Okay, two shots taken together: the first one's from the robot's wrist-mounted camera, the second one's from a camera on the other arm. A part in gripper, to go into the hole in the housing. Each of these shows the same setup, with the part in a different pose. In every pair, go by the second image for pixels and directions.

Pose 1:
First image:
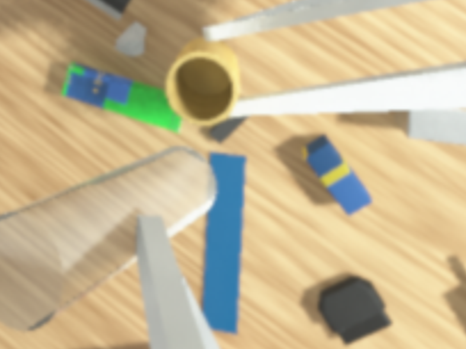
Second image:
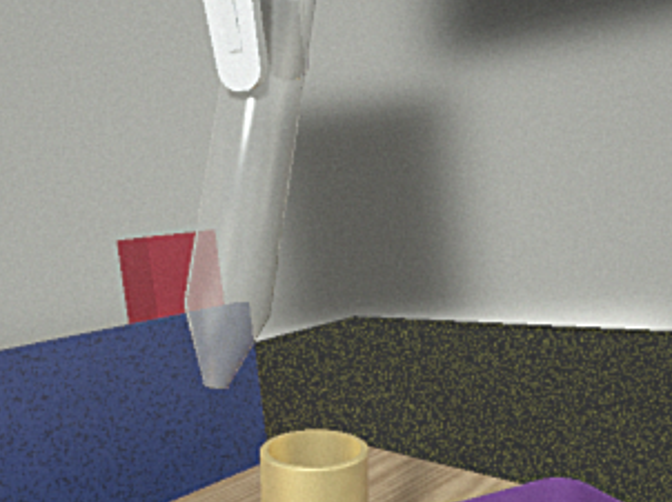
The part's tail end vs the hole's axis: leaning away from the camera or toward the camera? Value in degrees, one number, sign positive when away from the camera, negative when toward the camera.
14
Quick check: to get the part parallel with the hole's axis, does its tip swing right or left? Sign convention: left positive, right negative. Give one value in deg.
-10

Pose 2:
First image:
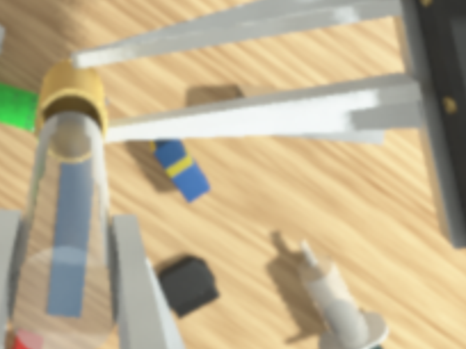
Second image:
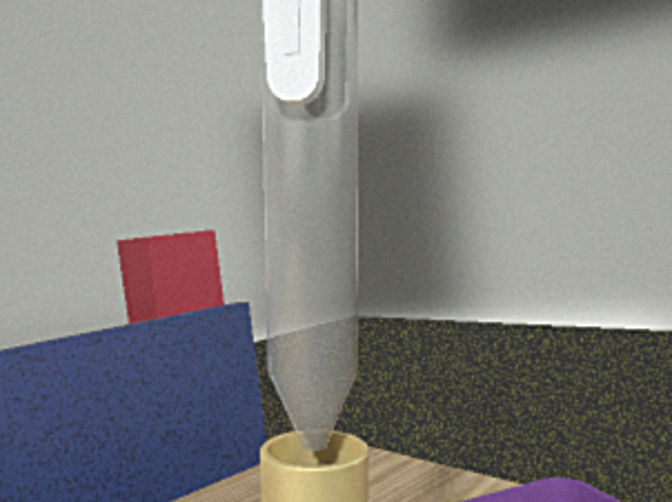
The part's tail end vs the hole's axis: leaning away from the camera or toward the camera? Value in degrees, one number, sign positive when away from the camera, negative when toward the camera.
0
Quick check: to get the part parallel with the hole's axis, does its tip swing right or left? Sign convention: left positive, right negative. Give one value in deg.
0

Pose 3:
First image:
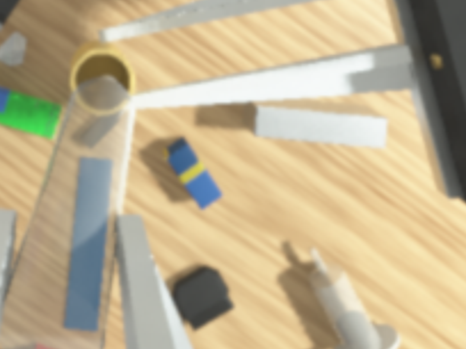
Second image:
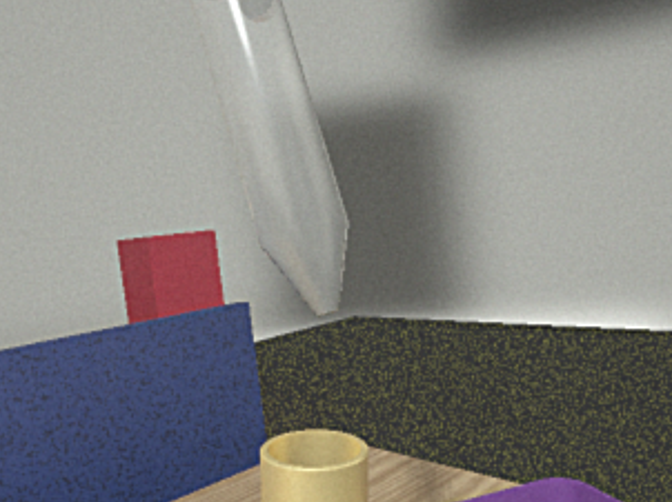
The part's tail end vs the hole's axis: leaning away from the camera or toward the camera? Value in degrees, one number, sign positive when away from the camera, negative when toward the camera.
12
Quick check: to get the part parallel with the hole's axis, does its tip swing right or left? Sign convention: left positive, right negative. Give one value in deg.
16
